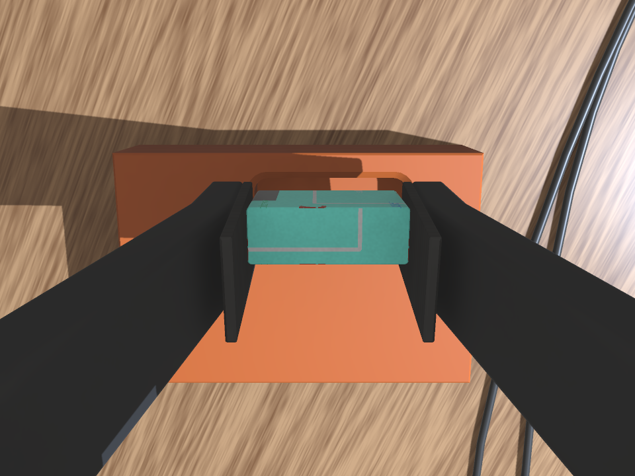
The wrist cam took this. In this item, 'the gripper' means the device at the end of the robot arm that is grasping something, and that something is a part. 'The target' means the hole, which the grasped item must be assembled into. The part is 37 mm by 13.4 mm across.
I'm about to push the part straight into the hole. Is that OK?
Yes. It's lined up and straight, so guide it straight in.
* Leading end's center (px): [326, 215]
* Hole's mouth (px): [330, 213]
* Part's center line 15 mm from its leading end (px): [327, 227]
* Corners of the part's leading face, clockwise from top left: [256, 190], [396, 190], [395, 239], [257, 239]
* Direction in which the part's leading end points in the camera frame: [0.00, -0.22, 0.98]
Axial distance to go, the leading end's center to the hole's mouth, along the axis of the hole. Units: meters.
Can't tell exactly from nearly end-on: about 0.0080 to 0.0260 m. A side view would settle it.
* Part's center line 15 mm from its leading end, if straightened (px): [327, 227]
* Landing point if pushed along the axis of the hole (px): [326, 207]
